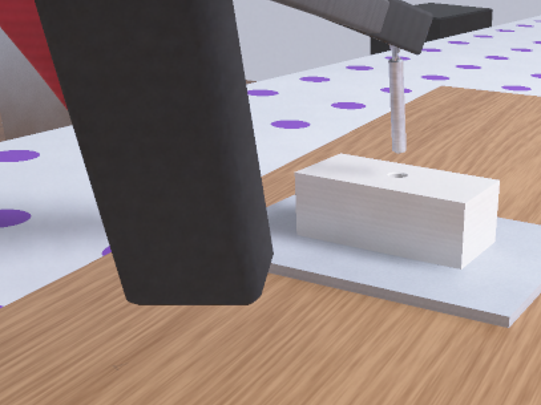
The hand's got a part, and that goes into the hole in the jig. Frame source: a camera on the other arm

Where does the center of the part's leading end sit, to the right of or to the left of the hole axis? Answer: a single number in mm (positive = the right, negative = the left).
0.4
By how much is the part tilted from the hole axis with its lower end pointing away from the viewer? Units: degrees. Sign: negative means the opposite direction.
6
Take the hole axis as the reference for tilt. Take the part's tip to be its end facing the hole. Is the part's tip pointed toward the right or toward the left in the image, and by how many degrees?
Toward the right, 3°
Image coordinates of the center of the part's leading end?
(399, 151)
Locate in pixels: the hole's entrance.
(397, 174)
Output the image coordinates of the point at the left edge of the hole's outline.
(388, 174)
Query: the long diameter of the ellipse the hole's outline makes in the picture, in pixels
18 px
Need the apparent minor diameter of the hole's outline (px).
5 px
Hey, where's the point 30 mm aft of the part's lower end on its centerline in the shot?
(395, 50)
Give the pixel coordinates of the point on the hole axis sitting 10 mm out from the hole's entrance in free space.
(398, 142)
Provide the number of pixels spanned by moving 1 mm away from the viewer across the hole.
0.9
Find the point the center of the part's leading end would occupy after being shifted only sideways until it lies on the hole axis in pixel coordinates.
(398, 151)
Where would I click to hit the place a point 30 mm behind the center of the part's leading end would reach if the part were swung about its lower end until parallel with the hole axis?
(401, 48)
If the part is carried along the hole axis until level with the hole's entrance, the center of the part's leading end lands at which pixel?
(398, 174)
